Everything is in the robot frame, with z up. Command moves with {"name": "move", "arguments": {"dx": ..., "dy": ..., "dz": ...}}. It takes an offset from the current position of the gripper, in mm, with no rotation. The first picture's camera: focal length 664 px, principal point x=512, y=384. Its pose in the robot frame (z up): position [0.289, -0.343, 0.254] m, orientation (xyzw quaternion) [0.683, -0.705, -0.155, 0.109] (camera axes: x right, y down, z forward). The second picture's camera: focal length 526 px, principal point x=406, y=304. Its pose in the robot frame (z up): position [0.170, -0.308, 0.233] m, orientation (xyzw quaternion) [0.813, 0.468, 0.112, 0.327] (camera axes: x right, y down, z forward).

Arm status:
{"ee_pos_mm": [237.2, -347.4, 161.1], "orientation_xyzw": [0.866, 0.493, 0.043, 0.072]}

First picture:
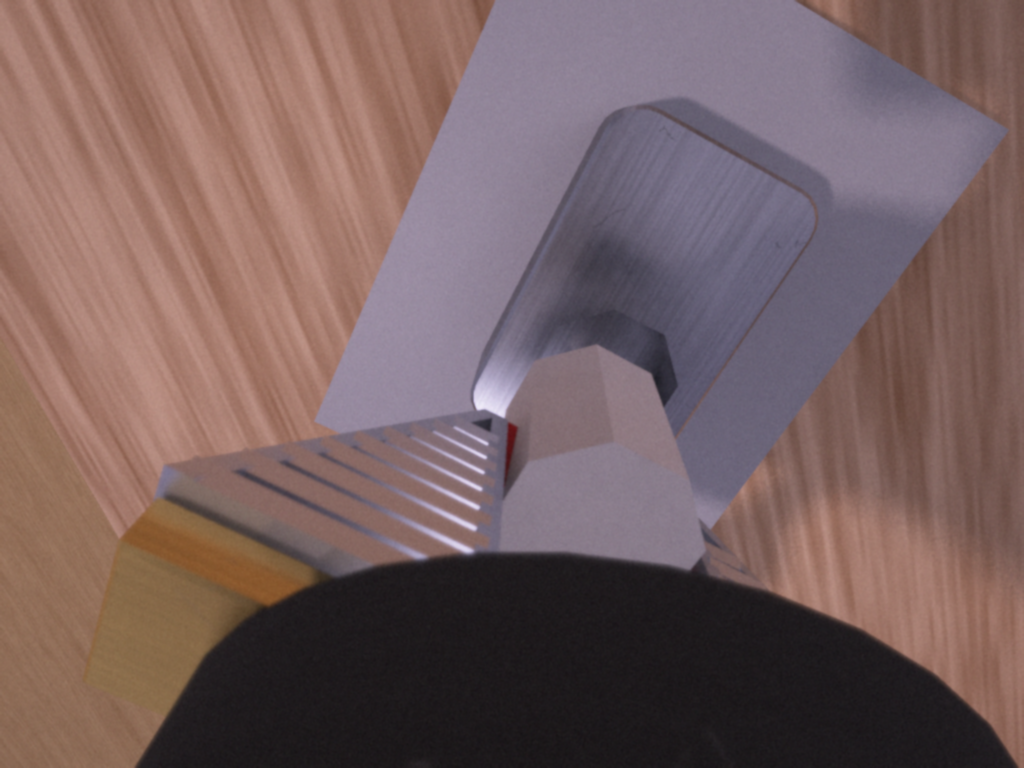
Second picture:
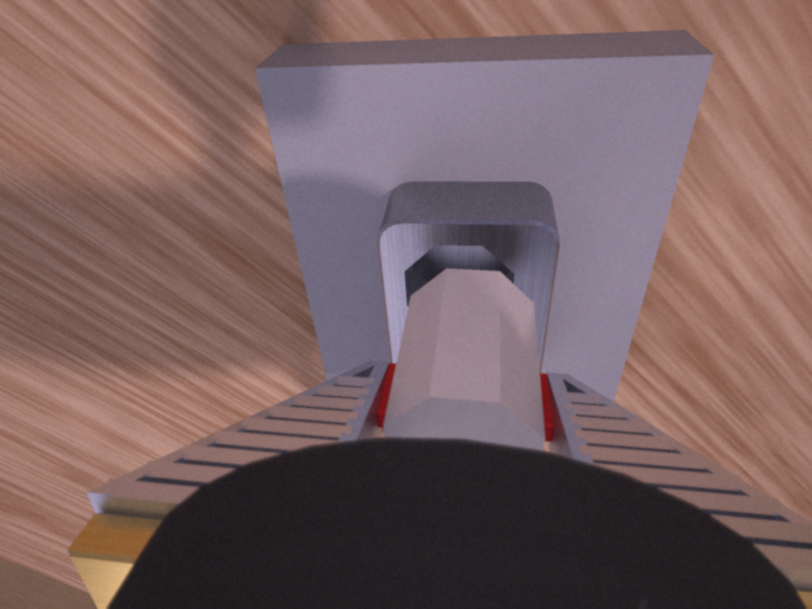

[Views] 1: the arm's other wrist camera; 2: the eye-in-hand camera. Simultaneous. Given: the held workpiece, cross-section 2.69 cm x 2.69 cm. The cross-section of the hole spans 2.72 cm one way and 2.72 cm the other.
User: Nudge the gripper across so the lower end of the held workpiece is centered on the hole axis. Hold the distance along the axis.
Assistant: {"name": "move", "arguments": {"dx": 1.8, "dy": -4.8, "dz": 0.0}}
